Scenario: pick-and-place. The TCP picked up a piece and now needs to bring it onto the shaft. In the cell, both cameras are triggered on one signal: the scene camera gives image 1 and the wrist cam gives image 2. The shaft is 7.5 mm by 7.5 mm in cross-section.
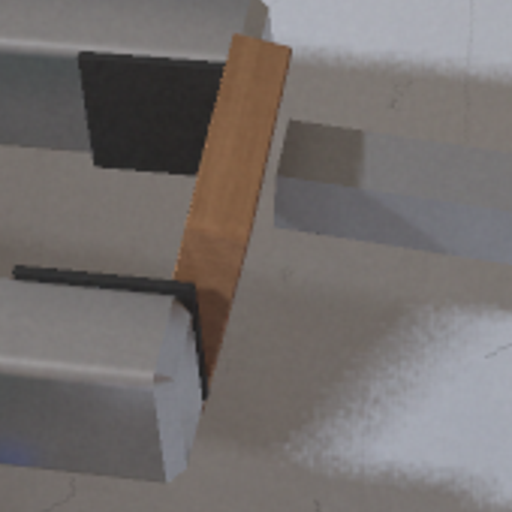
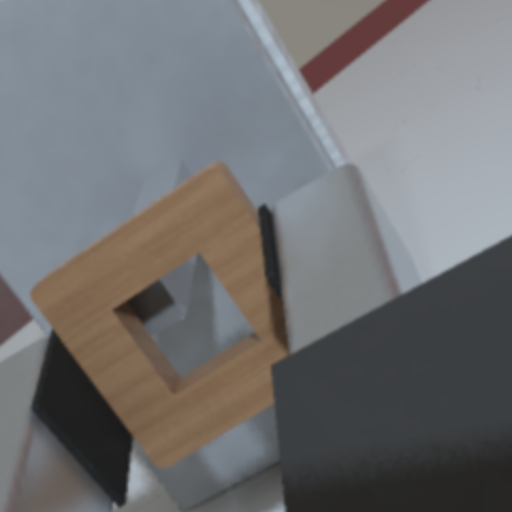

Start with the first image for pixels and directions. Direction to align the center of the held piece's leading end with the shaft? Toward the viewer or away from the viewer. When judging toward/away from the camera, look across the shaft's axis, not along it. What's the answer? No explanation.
Away
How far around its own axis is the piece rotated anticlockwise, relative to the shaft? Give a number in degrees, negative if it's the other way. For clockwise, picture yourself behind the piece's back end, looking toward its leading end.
+3
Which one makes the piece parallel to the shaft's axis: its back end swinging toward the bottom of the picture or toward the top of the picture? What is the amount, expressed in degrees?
Down, 5°
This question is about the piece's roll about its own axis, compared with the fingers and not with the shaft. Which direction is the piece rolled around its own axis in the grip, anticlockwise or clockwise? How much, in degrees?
Anticlockwise, 3°
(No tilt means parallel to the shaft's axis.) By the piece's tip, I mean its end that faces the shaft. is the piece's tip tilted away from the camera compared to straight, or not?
yes
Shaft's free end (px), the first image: (281, 173)
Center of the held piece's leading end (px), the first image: (247, 231)
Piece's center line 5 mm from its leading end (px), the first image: (197, 219)
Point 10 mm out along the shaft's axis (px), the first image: (179, 157)
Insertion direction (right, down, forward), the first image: [0.97, 0.14, -0.20]
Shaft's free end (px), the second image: (143, 307)
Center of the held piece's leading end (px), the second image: (193, 310)
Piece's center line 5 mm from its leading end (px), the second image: (187, 323)
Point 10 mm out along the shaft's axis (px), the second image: (134, 342)
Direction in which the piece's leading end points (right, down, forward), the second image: [0.06, -0.29, 0.95]
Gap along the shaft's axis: 2.2 mm
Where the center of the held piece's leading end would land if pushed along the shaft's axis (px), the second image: (194, 303)
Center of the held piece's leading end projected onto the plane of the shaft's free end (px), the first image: (270, 235)
